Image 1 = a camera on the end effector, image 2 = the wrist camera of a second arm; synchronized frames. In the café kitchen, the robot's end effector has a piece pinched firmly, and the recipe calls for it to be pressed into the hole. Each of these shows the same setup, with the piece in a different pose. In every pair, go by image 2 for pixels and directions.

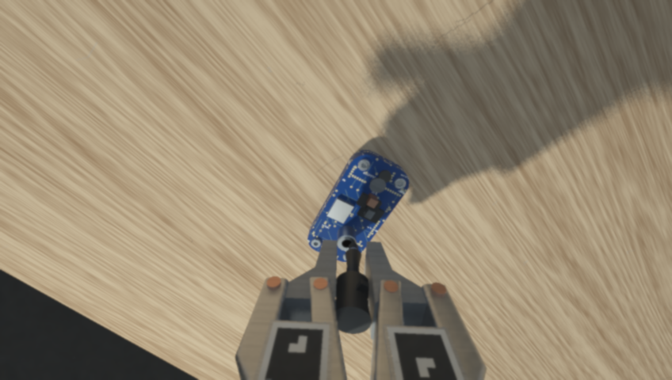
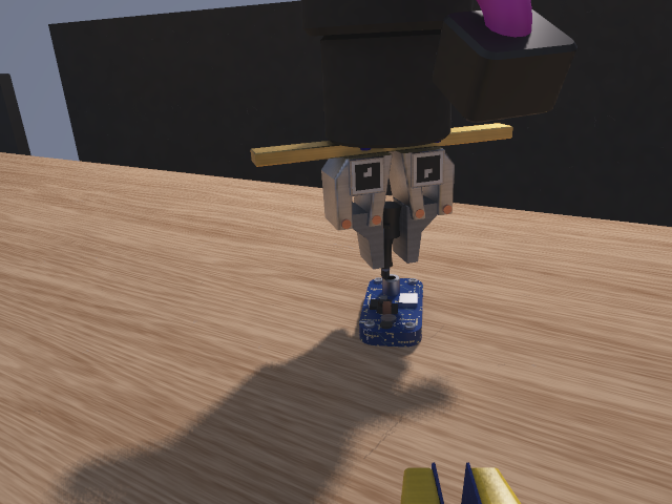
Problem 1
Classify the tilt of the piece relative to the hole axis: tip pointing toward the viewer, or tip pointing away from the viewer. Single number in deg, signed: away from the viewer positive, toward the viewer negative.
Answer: -1
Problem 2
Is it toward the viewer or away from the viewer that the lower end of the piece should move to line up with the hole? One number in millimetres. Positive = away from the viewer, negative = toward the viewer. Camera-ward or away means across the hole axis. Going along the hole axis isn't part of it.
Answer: 1.1
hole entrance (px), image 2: (391,277)
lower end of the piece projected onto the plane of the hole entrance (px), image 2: (385,278)
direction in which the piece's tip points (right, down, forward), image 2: [-0.01, 0.94, 0.35]

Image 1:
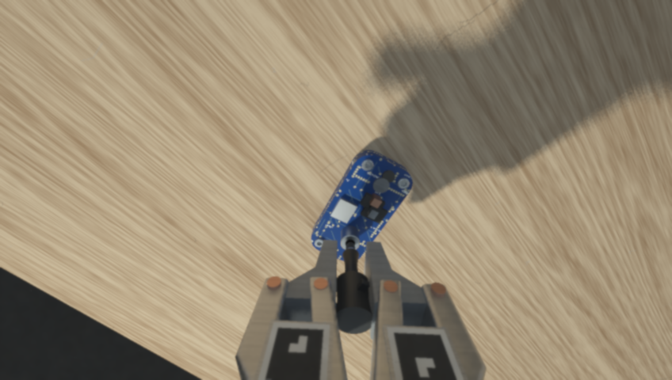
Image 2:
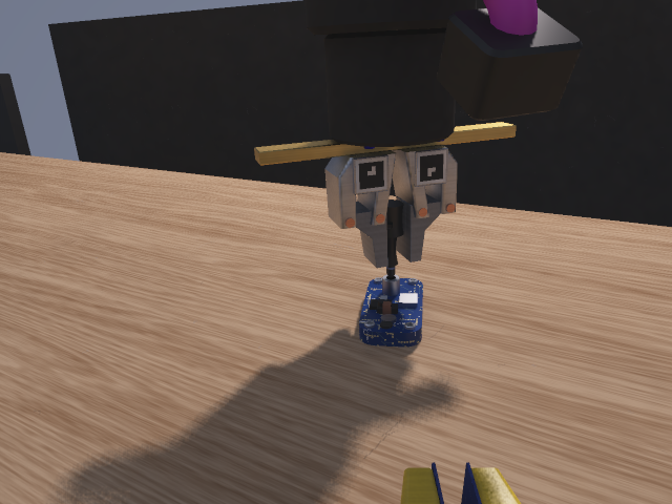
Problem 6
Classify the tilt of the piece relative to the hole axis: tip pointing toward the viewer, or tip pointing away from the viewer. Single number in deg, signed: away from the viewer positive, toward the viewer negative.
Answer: 0
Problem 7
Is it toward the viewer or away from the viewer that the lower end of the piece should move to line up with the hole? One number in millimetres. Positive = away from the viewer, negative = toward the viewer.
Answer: 0.0
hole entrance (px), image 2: (391,277)
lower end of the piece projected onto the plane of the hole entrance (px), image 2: (391,277)
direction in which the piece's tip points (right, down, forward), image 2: [0.05, 0.93, 0.37]

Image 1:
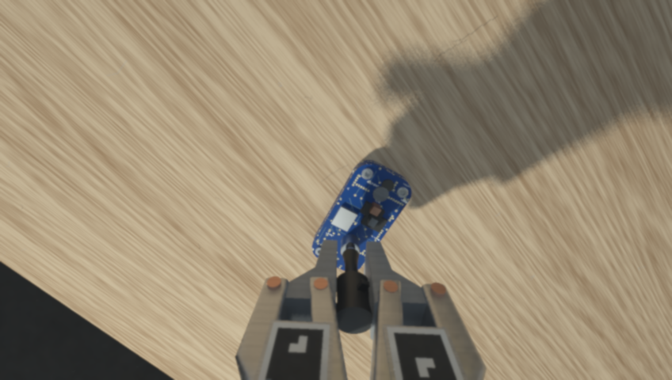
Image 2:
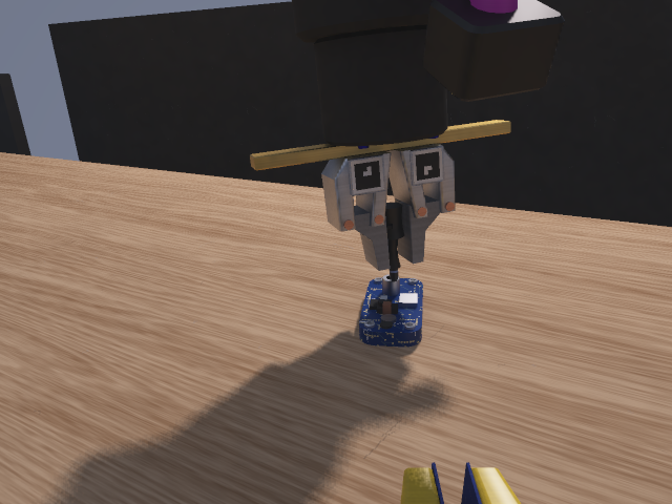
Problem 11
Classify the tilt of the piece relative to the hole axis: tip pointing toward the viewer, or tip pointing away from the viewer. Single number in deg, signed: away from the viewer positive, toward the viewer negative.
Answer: -3
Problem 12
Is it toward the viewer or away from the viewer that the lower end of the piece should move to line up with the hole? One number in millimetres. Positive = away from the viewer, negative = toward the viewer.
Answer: 3.9
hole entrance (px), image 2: (391,277)
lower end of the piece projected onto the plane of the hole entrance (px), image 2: (394,280)
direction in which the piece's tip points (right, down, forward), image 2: [0.10, 0.94, 0.31]

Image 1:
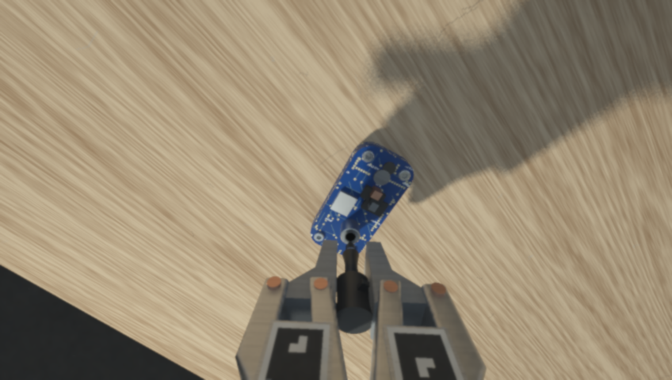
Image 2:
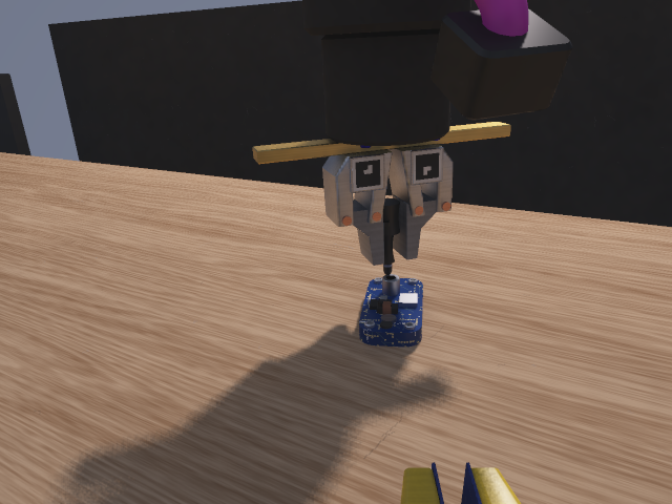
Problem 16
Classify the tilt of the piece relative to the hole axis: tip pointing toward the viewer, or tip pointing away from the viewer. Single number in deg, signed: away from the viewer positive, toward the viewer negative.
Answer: 0
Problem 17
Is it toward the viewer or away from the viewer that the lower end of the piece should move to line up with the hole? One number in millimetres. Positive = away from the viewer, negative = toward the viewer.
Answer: -3.7
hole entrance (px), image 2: (391,277)
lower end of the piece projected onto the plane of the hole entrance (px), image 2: (387,274)
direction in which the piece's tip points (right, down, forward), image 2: [0.05, 0.93, 0.37]

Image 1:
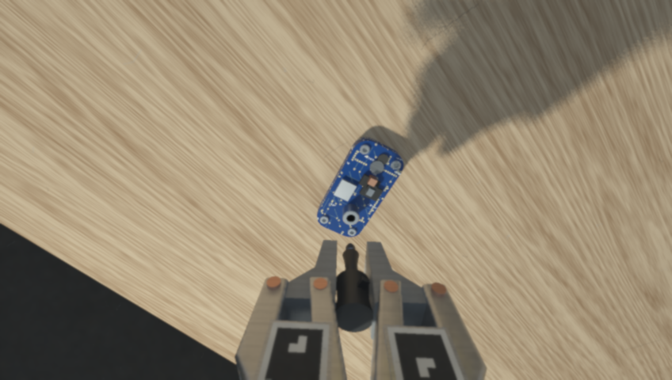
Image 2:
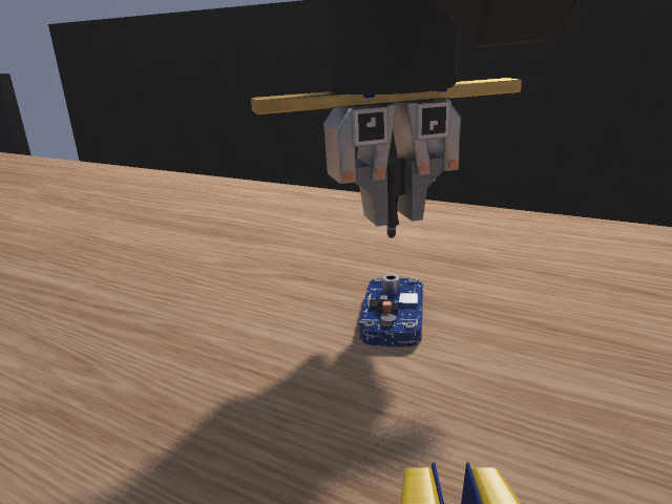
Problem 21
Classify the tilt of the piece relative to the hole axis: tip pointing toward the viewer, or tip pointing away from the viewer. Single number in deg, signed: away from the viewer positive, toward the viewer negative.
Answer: 3
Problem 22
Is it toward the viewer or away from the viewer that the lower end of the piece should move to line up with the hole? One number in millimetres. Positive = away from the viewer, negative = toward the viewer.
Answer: -1.5
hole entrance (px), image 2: (391,277)
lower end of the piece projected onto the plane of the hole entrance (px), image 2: (391,276)
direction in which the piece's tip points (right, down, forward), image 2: [0.03, 0.91, 0.42]

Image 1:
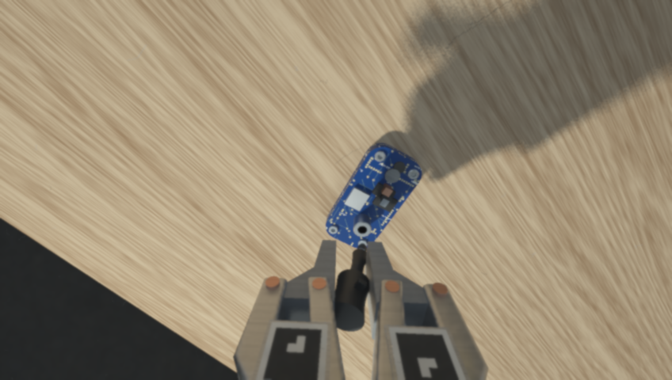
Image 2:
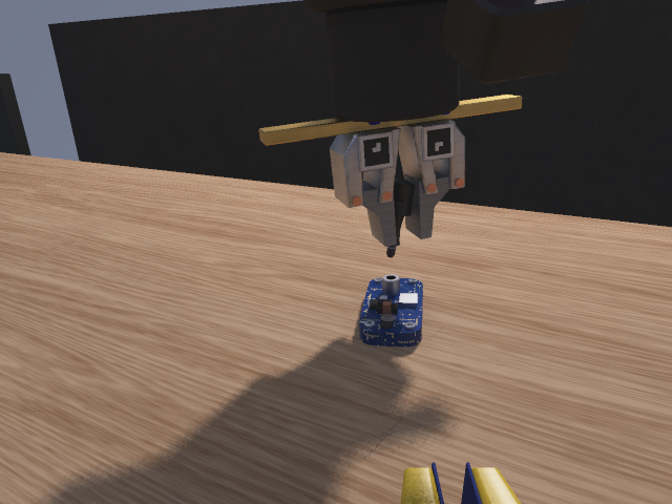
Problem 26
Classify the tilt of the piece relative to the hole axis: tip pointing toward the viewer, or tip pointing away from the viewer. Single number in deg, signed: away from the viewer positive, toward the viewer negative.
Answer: -3
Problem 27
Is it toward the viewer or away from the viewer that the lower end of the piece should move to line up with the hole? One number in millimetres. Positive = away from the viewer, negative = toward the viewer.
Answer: -1.1
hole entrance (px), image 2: (391,277)
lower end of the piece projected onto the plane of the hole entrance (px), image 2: (390,276)
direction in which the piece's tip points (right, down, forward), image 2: [-0.13, 0.93, 0.34]
